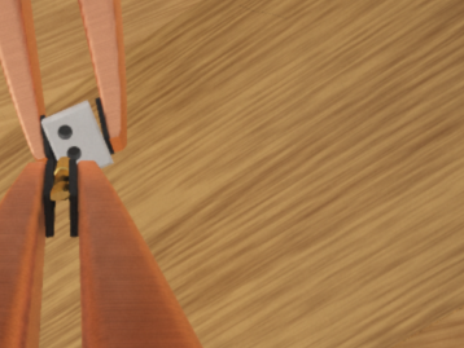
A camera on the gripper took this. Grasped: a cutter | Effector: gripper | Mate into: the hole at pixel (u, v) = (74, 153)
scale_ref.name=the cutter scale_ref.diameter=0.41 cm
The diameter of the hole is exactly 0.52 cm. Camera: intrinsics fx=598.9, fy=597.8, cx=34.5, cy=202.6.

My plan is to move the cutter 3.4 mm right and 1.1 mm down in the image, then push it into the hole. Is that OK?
Yes. It's already straight, so go ahead.

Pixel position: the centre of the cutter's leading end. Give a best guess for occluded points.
x=64, y=162

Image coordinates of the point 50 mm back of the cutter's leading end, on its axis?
x=60, y=191

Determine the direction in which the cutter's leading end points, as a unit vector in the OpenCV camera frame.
[0.06, -0.19, 0.98]

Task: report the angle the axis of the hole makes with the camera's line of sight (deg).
8°

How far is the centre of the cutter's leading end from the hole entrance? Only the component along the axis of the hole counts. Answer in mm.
Can't tell exactly when looking along the axis: about 23 to 45 mm. A side view would help.

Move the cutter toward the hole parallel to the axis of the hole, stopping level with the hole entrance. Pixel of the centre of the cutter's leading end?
x=64, y=150

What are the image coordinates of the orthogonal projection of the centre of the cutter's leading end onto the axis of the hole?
x=75, y=166

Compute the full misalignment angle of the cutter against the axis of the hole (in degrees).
2°
